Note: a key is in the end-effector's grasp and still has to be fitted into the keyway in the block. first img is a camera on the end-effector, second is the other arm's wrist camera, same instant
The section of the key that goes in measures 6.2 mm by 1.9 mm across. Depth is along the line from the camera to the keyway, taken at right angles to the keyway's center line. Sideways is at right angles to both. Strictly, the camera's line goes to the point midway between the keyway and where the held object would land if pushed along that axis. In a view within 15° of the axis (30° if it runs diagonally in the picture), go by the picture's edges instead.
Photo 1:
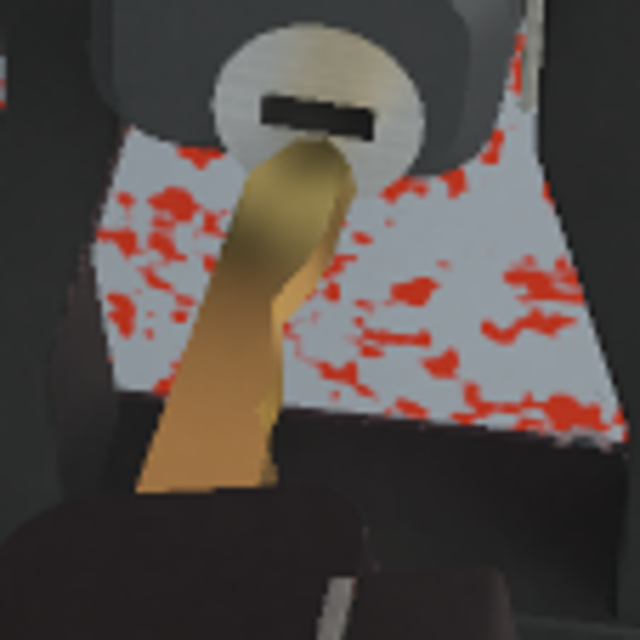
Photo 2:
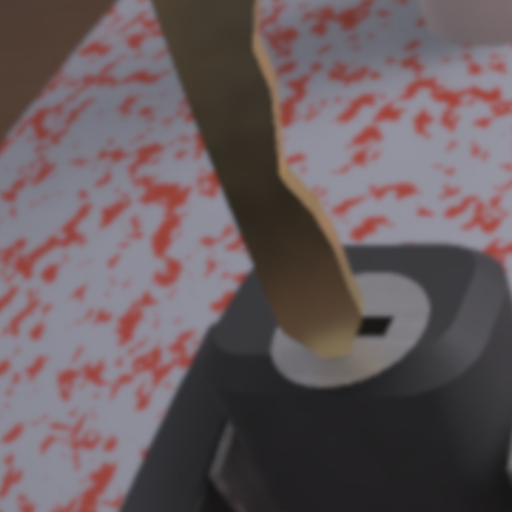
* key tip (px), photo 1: (314, 151)
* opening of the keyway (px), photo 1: (317, 116)
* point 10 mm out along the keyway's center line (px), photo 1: (281, 220)
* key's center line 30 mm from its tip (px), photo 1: (198, 513)
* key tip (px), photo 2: (337, 347)
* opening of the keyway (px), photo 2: (349, 326)
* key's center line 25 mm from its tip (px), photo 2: (219, 33)
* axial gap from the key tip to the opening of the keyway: 0.2 mm
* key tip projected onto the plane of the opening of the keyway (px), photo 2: (338, 349)
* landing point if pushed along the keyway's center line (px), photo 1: (314, 150)
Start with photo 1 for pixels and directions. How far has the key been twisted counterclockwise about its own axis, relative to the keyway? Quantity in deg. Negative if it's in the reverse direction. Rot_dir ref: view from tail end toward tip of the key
16
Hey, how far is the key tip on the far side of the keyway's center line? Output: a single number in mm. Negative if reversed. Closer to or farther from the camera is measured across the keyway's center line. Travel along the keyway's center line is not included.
2.3
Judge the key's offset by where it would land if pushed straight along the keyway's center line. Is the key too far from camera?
Yes
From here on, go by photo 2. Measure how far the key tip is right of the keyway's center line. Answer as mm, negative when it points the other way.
-1.4
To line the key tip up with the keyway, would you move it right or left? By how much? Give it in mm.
right, 1.4 mm
